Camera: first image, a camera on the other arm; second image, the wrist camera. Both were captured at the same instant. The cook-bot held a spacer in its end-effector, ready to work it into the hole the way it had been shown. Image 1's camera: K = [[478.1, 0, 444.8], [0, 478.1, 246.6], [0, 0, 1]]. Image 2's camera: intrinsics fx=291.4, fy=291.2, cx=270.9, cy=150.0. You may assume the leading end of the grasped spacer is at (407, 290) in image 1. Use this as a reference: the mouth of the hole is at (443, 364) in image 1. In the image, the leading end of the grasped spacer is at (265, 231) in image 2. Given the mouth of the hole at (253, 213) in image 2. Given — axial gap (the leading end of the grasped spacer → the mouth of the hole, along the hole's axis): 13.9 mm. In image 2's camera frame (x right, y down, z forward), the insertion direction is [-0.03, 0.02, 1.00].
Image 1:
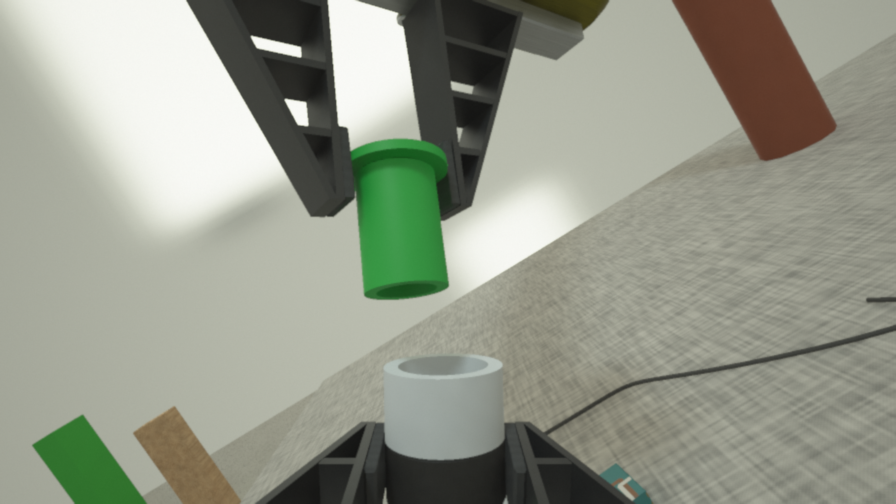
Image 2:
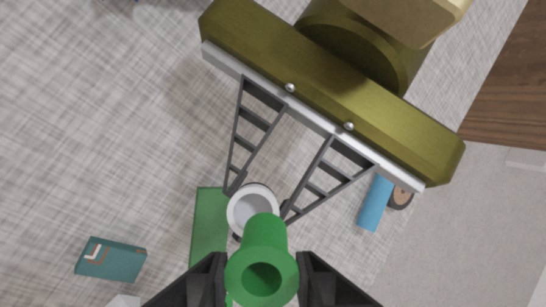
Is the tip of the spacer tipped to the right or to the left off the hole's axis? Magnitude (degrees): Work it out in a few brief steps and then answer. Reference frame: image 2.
Tip at (265, 231)
20 mm back along its center line: (262, 265)
If it were straight, that would be at (266, 249)
The difference has a component of 3.4 px to the left
At about 3.27 px/mm, that's 3.4 / 3.27 = 1.0 mm
Its back end leans asin(1.0 / 20) = 3° that way, so its tip points to the right
Final answer: 3 deg right

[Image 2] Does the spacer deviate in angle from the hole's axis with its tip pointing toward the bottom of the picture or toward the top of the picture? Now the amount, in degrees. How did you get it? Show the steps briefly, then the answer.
Tip at (265, 231)
20 mm back along its center line: (262, 265)
If it were straight, that would be at (266, 249)
The difference has a component of 17.5 px toward the bottom of the picture
At about 3.29 px/mm, that's 17.5 / 3.29 = 5.3 mm
Its back end leans asin(5.3 / 20) = 15° that way, so its tip points toward the top of the picture
Final answer: 15 deg up

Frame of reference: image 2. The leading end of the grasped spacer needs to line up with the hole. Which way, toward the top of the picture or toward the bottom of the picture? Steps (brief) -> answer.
Tip at (265, 231), hole at (253, 213)
Gap along the axis ≈ 13.9 mm
Pushed straight in, it lands at (264, 223)
Its miss has a component of 10.2 px toward the bottom of the picture
Scale that way ≈ 2.38 px/mm
Offset = 10.2 / 2.38 = 4.3 mm
Final answer: Up

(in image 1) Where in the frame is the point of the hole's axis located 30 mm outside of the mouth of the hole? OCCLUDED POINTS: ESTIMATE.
(439, 205)

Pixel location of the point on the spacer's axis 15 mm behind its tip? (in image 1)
(399, 217)

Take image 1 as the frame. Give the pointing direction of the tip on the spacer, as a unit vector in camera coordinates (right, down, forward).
[0.13, 0.95, -0.28]

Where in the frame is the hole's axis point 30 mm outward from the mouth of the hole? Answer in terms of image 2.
(250, 231)

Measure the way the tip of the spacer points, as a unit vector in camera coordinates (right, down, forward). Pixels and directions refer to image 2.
[0.02, -0.25, 0.97]

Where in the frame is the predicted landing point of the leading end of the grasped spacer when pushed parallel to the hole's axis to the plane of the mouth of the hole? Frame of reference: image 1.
(408, 364)

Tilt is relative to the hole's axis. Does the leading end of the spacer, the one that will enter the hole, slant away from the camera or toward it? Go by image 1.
toward

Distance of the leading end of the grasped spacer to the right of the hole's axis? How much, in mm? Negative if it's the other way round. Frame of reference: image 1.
-6.5

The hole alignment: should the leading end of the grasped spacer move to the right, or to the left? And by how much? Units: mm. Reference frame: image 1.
6.5 mm right
